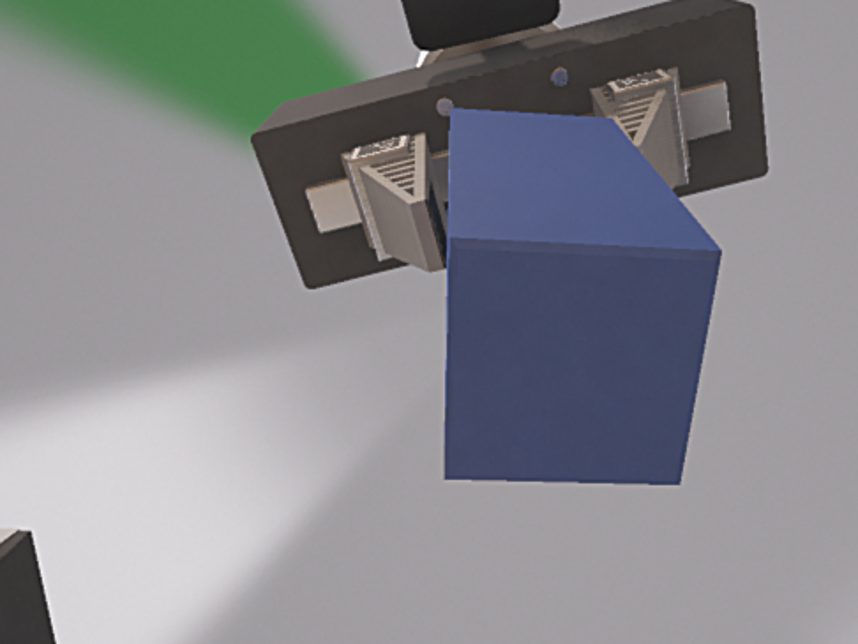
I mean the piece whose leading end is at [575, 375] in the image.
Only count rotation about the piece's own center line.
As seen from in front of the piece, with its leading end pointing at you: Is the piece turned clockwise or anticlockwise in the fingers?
Clockwise

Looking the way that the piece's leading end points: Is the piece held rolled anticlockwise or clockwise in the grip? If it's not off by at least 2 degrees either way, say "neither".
Anticlockwise

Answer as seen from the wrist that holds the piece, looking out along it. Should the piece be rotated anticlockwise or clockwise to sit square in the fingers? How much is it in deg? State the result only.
17 degrees clockwise

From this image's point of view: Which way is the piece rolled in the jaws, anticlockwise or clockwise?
Clockwise
